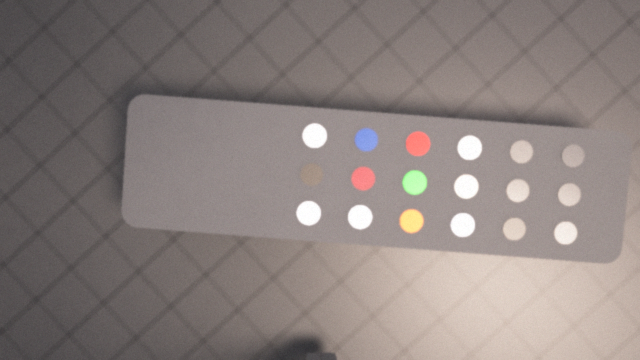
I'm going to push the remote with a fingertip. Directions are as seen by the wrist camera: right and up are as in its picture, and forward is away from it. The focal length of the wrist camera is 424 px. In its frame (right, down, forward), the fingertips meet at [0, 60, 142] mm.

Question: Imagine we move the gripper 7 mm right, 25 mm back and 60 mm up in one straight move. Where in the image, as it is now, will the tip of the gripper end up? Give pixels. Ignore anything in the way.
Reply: [345, 181]

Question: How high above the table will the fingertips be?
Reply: 31 mm

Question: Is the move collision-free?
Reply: Yes.
